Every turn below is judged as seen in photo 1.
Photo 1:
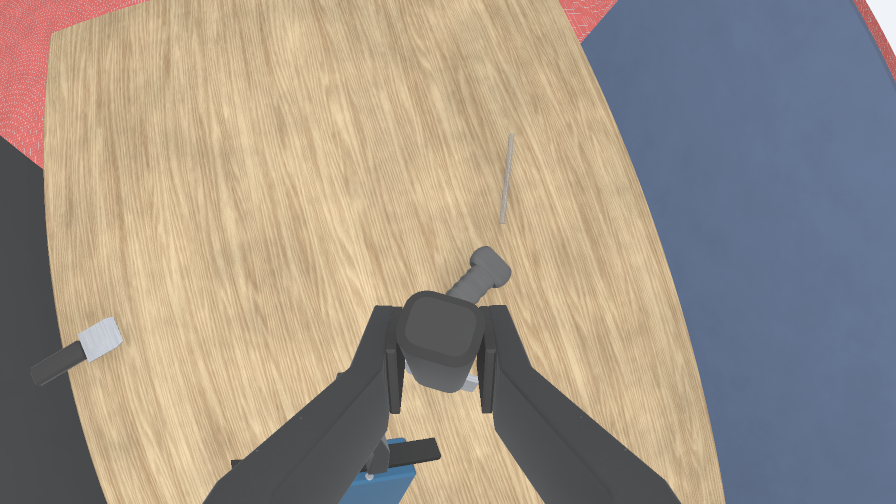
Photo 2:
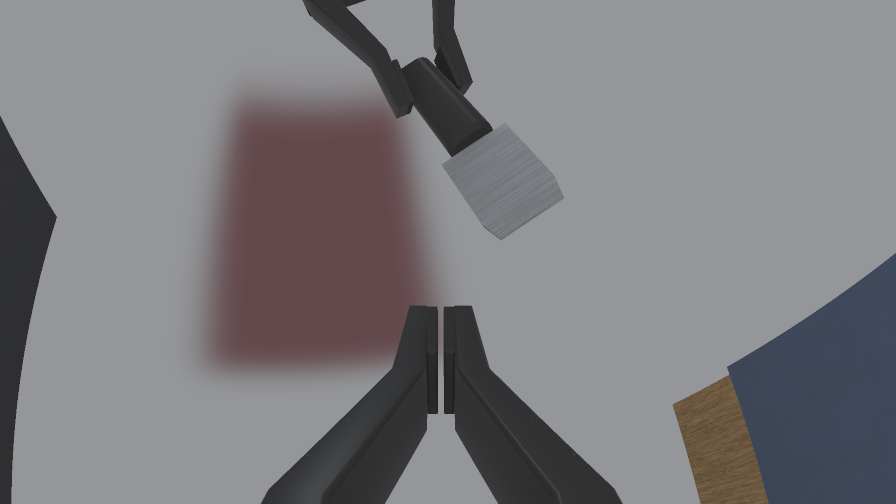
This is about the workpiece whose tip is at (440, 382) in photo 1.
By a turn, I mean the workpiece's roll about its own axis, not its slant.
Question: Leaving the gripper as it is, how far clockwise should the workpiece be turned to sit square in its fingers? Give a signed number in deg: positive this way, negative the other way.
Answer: -17

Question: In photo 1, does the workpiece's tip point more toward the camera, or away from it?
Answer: Away

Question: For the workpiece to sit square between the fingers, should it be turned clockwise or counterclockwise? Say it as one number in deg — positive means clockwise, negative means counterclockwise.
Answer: -17
